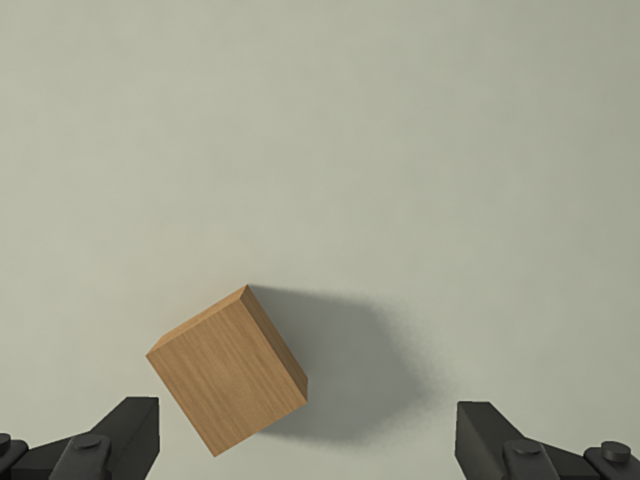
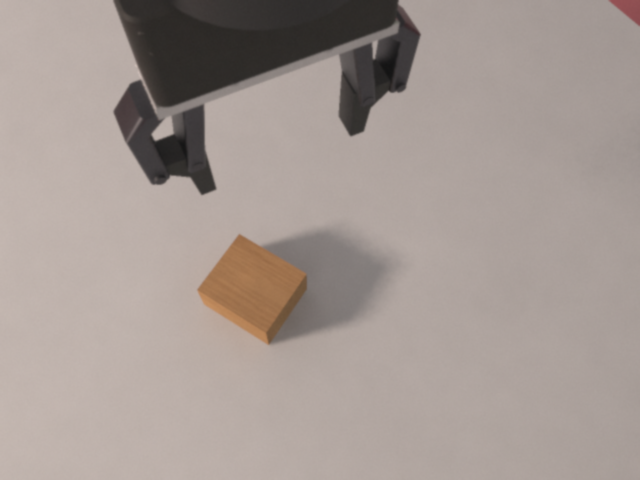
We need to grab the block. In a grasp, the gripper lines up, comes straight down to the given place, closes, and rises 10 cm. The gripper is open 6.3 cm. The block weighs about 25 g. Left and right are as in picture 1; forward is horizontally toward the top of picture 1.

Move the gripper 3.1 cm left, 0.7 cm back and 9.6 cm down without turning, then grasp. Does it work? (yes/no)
yes
